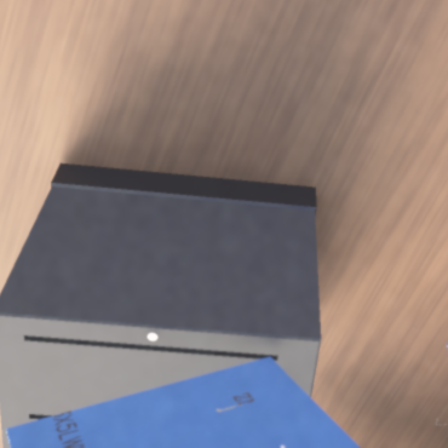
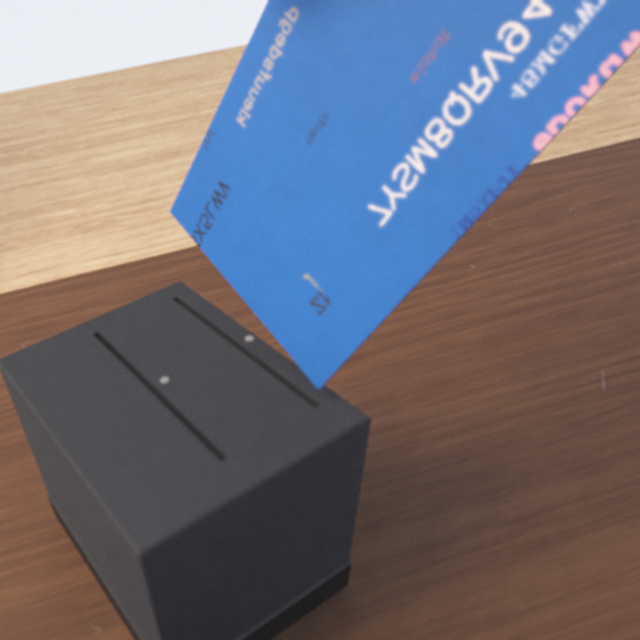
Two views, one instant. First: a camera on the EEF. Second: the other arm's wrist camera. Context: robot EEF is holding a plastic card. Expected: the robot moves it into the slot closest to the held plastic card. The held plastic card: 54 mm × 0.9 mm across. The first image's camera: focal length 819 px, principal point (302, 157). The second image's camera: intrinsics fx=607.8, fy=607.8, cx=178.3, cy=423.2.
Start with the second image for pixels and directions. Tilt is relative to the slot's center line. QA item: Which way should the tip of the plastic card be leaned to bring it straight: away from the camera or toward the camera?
The tip should be leaned 8° toward the camera.
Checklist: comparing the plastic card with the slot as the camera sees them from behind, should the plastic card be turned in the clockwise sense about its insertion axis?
Yes
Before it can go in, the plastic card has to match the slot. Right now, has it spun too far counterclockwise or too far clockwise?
counterclockwise
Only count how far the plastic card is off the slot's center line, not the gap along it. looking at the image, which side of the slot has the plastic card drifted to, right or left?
right
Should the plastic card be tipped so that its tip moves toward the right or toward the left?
Its tip should move toward the right.
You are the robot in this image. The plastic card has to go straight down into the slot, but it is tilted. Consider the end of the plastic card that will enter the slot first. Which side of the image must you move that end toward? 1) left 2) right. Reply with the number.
2
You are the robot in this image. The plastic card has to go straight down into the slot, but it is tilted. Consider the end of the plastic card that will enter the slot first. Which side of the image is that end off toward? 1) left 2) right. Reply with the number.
1
